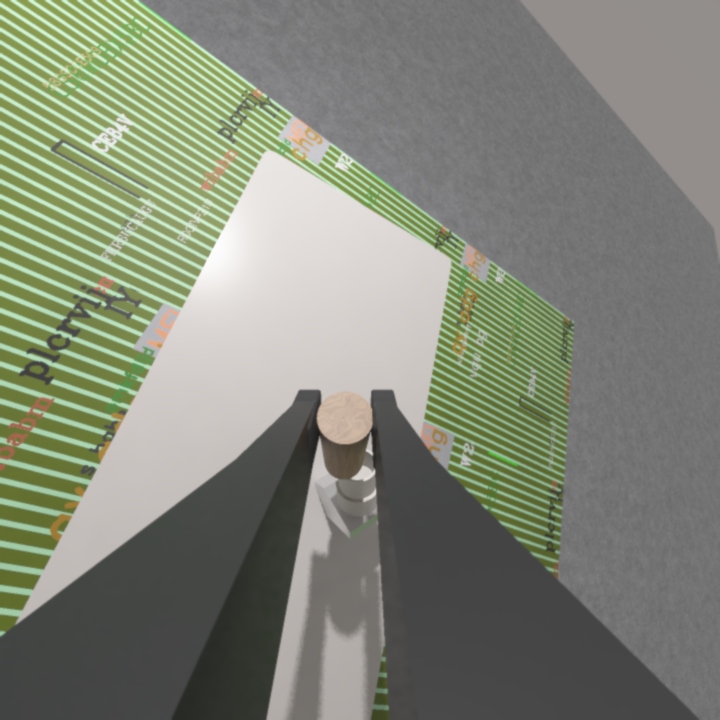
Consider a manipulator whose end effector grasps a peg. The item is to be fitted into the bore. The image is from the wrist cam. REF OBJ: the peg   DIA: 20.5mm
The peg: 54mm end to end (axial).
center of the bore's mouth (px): [357, 463]
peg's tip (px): [343, 458]
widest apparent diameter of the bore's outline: 36 px
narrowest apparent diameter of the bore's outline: 30 px
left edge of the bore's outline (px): [339, 465]
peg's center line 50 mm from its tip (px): [345, 420]
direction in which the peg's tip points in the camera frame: [-0.06, 0.58, 0.81]
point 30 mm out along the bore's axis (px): [356, 426]
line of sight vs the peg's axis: 16°
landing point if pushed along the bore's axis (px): [345, 477]

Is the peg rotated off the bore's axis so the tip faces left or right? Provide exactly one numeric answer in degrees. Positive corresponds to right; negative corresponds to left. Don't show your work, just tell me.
-3

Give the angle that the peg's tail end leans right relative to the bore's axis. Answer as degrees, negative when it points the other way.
3

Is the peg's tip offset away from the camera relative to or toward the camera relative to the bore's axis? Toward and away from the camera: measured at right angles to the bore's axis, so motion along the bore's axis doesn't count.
toward

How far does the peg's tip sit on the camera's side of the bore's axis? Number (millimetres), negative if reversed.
8.2

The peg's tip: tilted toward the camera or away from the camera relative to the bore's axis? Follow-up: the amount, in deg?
away, 23°

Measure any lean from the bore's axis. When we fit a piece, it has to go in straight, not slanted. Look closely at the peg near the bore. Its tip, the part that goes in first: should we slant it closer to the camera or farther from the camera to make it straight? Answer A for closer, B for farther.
A
